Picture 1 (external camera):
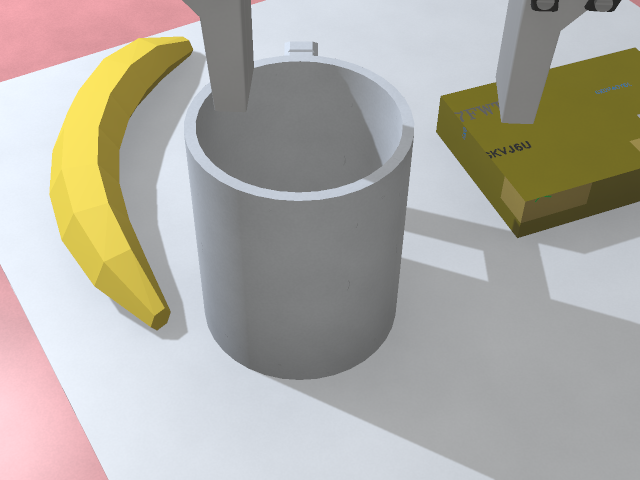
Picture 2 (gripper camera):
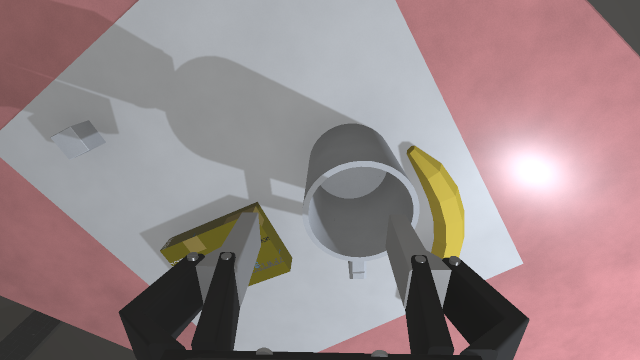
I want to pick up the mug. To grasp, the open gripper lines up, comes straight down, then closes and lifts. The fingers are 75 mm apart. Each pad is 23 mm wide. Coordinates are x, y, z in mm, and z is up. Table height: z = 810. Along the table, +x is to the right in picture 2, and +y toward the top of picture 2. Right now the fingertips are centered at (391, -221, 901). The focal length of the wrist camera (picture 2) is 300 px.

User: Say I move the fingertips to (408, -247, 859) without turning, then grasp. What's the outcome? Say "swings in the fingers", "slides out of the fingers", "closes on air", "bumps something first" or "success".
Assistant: success

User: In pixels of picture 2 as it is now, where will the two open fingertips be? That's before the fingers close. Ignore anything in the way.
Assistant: (296, 227) and (396, 229)

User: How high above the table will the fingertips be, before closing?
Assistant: 49 mm

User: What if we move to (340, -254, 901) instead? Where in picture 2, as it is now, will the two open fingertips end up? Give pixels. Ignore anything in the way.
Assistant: (184, 272) and (301, 274)

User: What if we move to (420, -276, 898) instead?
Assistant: (310, 296) and (422, 298)
